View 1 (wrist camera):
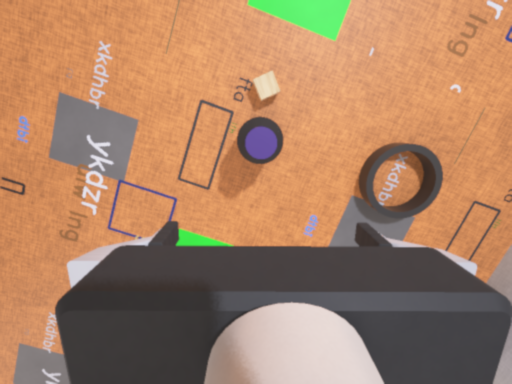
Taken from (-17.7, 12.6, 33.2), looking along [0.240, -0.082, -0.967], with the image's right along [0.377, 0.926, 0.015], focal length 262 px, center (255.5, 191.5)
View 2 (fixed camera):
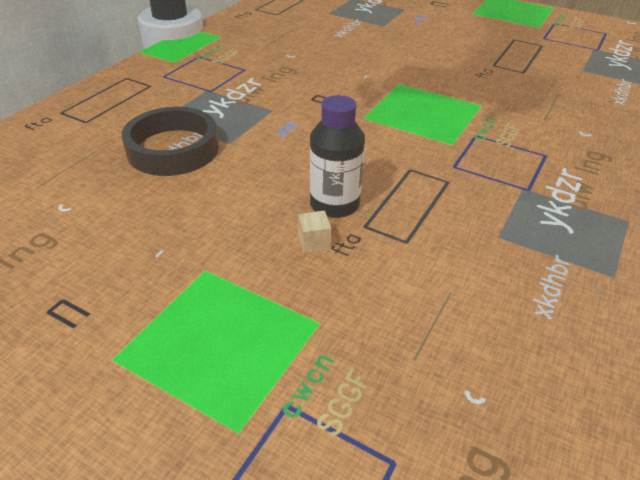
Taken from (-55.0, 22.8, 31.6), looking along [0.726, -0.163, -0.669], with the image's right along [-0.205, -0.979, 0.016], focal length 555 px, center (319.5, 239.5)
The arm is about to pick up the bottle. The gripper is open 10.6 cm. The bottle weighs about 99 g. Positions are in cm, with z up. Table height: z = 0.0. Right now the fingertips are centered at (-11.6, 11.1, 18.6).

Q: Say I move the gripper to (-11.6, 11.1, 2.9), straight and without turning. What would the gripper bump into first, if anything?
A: Nothing

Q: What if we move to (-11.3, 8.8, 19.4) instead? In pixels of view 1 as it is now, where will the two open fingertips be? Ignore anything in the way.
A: (141, 254) and (324, 255)

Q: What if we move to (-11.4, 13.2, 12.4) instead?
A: (223, 193) and (351, 194)
